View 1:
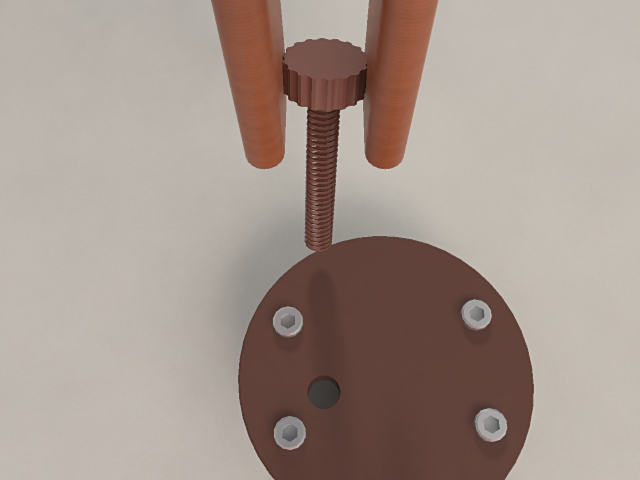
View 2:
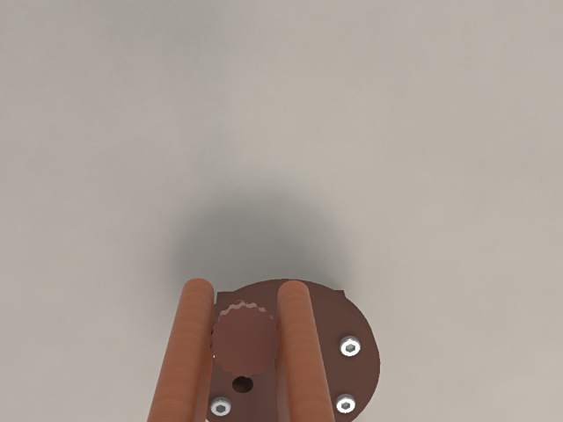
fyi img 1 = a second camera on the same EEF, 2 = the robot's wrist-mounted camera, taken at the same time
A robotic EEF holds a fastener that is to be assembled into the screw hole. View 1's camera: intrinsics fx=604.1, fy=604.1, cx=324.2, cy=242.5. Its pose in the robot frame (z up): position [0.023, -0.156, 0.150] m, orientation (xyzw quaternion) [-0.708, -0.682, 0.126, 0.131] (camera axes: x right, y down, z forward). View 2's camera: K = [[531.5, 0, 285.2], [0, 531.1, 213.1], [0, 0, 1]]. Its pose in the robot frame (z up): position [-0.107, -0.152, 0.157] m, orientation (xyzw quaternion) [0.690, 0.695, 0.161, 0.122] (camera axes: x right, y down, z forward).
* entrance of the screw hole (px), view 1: [323, 392]
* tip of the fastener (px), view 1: [318, 242]
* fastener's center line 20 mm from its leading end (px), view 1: [321, 166]
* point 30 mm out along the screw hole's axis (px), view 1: [323, 367]
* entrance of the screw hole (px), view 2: [242, 384]
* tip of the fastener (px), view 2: [240, 309]
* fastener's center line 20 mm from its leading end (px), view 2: [242, 322]
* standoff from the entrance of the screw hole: 5 mm
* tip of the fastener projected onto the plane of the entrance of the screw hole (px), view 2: [241, 300]
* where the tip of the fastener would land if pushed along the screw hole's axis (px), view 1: [318, 250]
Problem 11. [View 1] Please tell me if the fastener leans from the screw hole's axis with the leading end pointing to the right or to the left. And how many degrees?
2° left
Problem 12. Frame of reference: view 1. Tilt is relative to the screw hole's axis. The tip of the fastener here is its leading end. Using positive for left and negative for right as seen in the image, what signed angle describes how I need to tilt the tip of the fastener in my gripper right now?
-2°
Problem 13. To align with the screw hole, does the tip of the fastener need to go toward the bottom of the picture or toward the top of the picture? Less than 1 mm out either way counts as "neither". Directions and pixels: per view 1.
down
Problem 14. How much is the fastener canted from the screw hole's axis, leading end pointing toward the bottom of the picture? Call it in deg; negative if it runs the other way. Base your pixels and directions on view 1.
+25
